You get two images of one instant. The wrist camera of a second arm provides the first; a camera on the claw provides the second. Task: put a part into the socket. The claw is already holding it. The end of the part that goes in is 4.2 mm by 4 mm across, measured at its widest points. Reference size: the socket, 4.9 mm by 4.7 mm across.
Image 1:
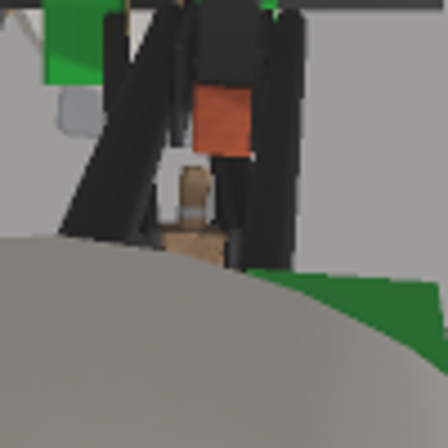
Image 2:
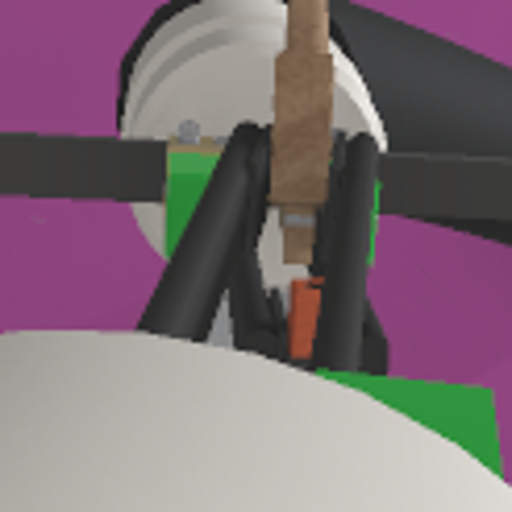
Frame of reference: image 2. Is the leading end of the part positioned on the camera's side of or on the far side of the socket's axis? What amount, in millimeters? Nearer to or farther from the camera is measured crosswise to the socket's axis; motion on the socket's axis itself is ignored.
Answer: 0 mm
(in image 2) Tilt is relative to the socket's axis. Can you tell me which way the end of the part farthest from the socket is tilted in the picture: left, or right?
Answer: Left
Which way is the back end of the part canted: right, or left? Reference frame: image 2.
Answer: It's canted left.
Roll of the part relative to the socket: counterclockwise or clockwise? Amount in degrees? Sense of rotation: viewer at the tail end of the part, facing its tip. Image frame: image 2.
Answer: Unclear from this view: somewhere between 63° clockwise and 2° counterclockwise. A closer look or another angle would help.
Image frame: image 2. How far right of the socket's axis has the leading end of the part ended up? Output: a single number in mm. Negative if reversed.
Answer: -4
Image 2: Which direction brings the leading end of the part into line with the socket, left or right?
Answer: right
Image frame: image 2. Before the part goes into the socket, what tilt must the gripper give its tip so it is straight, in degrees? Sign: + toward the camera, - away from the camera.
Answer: -14°
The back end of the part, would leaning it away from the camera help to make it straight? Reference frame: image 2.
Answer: No
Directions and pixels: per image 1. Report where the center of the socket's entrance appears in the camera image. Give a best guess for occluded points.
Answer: (223, 147)
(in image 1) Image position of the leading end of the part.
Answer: (196, 167)
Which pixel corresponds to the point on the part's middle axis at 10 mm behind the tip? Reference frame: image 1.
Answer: (191, 240)
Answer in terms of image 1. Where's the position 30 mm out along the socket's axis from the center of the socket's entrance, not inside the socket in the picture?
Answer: (213, 351)
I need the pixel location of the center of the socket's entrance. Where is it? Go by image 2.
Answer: (321, 286)
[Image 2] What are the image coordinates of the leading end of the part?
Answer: (297, 263)
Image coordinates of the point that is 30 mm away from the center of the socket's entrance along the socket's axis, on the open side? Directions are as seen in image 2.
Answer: (336, 75)
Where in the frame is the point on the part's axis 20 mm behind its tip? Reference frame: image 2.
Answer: (303, 123)
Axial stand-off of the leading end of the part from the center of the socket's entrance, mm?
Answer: 3 mm
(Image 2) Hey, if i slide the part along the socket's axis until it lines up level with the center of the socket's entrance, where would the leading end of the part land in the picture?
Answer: (296, 284)
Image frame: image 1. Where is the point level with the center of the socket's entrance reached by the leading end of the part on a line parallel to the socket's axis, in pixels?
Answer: (197, 146)
